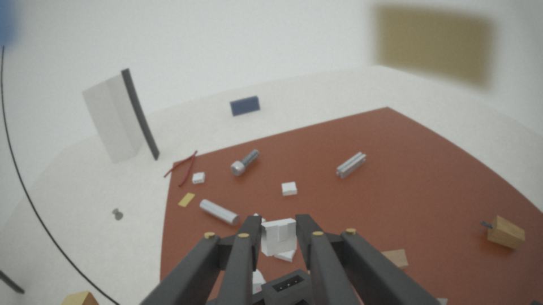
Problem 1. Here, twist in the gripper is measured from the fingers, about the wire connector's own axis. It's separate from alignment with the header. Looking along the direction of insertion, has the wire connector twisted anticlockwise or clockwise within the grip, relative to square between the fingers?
anticlockwise

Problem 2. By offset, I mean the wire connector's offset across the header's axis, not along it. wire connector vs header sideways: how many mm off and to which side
2.2 mm, left

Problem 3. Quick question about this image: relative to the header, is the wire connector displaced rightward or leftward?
It's displaced leftward.

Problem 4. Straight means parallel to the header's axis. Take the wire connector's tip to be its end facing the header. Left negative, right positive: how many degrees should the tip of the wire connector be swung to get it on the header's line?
8°

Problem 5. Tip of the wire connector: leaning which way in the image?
Left

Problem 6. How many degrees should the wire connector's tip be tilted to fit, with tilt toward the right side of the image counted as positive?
8°
